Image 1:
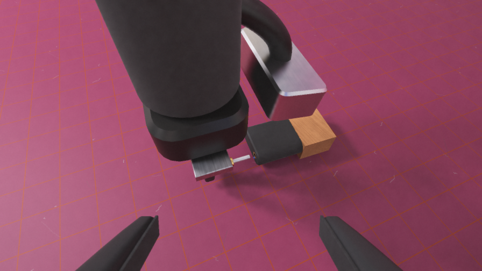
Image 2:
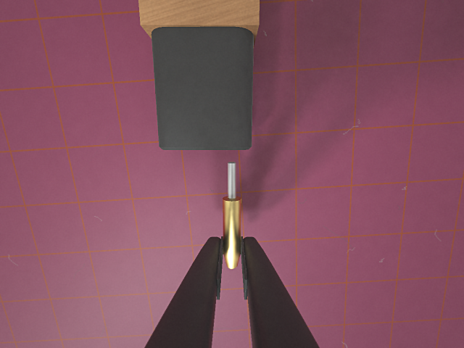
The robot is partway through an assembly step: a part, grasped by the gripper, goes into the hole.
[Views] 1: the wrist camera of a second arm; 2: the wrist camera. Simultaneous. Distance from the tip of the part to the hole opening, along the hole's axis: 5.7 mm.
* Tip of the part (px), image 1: x=249, y=156
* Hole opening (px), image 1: x=254, y=155
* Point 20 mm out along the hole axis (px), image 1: x=235, y=160
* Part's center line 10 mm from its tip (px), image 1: x=240, y=159
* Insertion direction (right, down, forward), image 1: [0.94, -0.26, 0.20]
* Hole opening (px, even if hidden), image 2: x=229, y=149
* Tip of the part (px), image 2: x=231, y=161
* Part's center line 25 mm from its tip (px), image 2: x=231, y=211
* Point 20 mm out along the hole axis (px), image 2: x=229, y=189
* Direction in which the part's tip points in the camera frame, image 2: [0.00, -0.98, -0.18]
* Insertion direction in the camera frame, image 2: [0.00, -0.98, -0.18]
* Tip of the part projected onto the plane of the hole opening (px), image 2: x=231, y=149
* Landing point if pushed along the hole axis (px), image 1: x=255, y=154

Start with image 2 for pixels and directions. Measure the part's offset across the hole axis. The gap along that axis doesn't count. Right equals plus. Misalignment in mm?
1 mm

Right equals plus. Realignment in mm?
-1 mm

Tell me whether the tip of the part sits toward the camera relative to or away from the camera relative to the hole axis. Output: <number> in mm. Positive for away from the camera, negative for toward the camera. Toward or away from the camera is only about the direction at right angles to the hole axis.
-2

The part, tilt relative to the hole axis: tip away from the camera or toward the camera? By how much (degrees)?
0°

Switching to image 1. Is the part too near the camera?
Yes

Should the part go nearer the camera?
No
